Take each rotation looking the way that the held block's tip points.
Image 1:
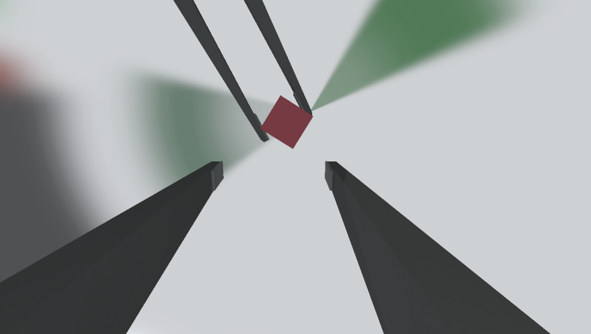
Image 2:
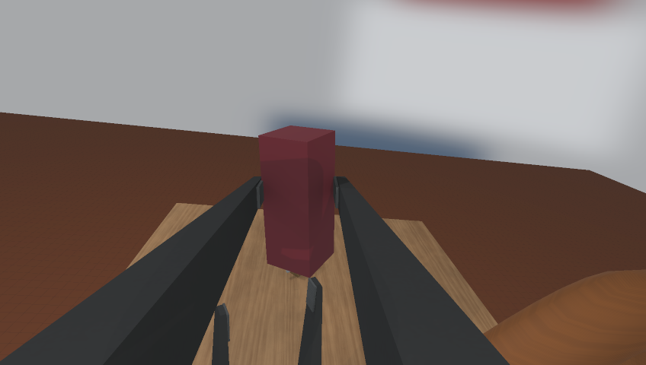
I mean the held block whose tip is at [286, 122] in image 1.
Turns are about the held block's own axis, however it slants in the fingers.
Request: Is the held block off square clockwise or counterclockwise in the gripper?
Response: clockwise
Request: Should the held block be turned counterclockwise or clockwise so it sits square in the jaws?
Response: counterclockwise
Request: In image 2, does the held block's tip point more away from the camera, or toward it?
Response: away
